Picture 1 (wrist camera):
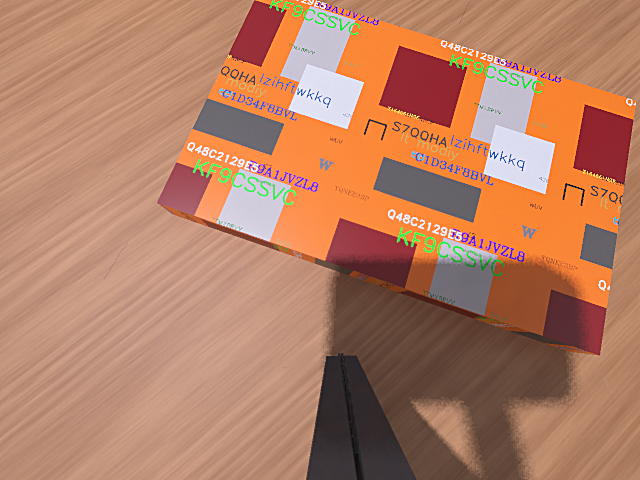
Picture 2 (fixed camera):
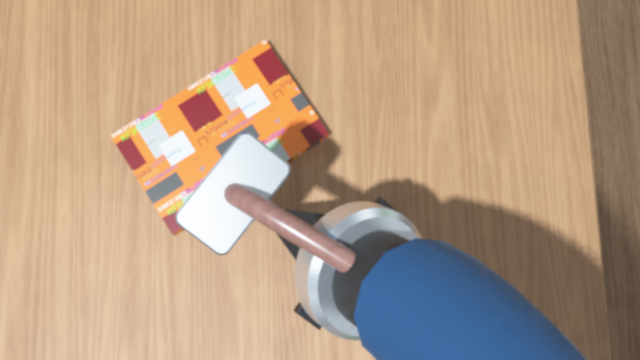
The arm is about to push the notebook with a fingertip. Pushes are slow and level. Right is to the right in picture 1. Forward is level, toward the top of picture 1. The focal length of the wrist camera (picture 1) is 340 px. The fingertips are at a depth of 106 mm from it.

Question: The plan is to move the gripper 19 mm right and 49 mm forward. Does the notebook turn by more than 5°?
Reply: No.
